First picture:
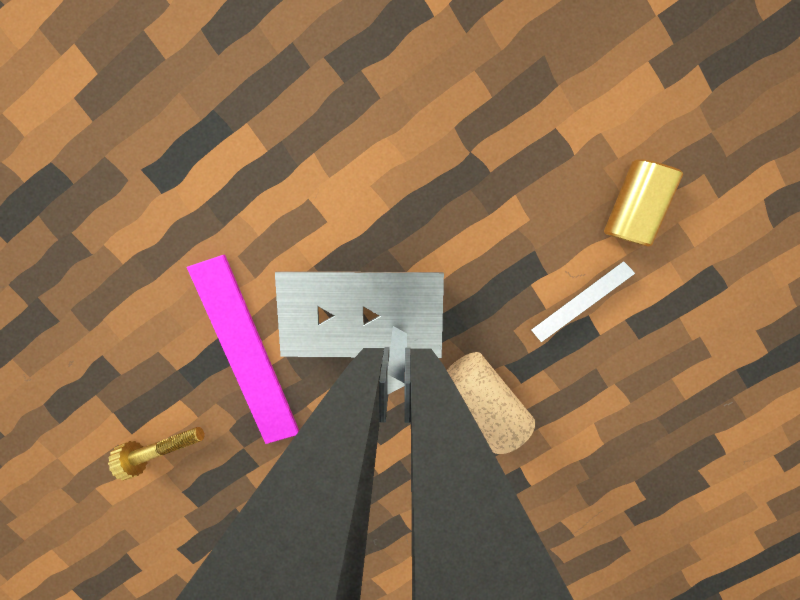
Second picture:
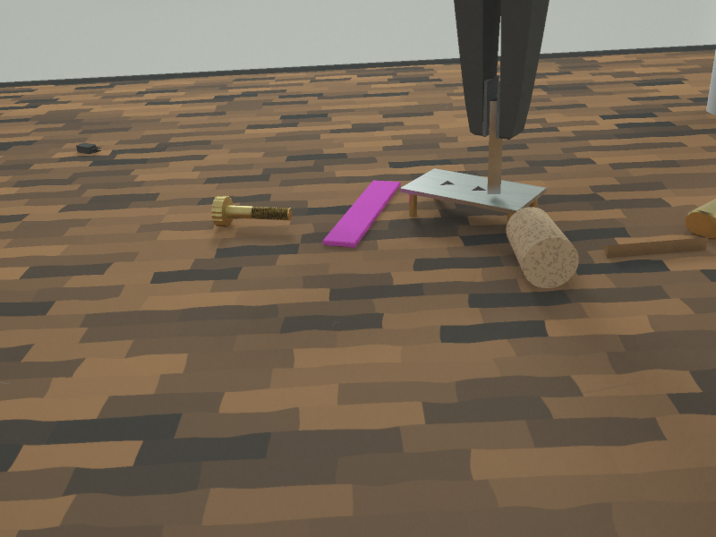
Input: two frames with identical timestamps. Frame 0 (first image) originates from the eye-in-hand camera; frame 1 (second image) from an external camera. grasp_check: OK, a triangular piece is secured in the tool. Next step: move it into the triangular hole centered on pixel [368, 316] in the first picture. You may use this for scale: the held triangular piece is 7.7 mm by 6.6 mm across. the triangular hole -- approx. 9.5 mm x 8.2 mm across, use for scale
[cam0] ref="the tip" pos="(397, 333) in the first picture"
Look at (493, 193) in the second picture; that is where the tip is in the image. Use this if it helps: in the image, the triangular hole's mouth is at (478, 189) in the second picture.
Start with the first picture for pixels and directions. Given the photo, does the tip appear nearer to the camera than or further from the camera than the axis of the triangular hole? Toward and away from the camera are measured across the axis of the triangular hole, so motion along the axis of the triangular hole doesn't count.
further
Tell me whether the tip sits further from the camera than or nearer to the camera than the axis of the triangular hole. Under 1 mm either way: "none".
further
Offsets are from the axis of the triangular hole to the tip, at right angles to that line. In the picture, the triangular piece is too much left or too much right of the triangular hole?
Too much right
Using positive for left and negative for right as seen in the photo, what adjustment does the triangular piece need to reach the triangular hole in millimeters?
+14.7 mm
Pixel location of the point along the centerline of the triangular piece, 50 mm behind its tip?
(394, 378)
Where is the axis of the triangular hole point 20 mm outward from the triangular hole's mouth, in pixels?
(364, 329)
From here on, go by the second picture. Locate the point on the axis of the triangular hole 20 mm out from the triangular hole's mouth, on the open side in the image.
(479, 157)
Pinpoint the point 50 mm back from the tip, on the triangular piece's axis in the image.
(496, 108)
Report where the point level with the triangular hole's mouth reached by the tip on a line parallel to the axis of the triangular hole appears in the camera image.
(493, 196)
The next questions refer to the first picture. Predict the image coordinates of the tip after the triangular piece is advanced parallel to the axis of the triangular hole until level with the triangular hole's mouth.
(397, 332)
